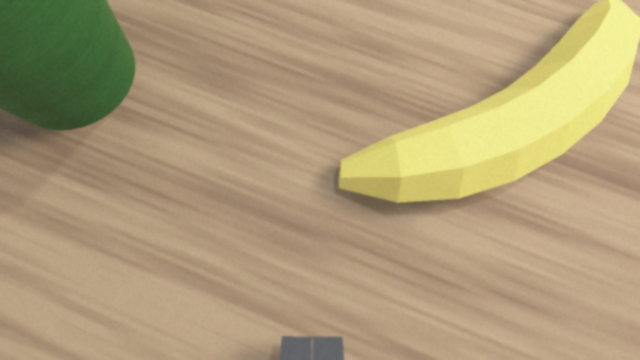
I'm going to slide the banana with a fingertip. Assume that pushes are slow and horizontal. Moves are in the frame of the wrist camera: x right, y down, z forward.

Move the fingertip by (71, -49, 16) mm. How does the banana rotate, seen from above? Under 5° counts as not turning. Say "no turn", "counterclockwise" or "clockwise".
no turn
